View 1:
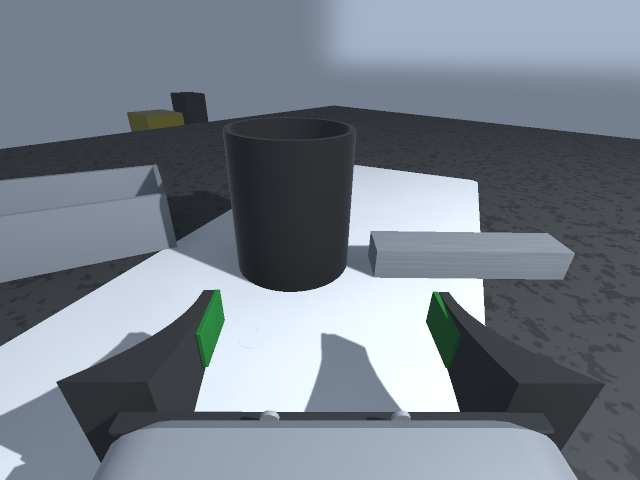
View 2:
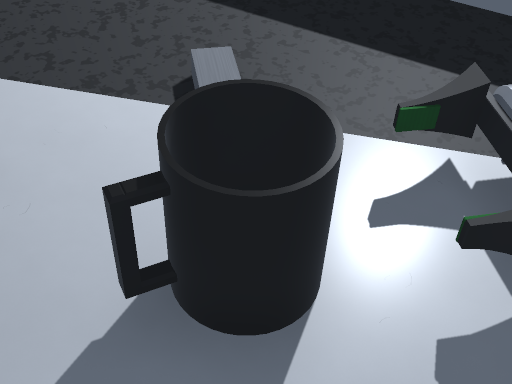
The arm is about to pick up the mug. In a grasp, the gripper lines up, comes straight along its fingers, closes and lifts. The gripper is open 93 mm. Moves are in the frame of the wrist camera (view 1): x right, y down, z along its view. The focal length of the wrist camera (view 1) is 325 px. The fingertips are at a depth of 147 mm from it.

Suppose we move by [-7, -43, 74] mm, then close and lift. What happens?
A finger hits the mug on the way in.

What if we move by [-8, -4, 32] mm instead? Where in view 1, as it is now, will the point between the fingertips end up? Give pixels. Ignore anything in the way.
[311, 286]

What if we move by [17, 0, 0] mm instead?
[365, 305]

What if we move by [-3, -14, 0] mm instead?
[320, 273]

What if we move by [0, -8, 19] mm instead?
[325, 283]

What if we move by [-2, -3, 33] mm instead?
[321, 288]

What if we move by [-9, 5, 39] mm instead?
[310, 301]

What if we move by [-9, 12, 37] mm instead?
[308, 314]
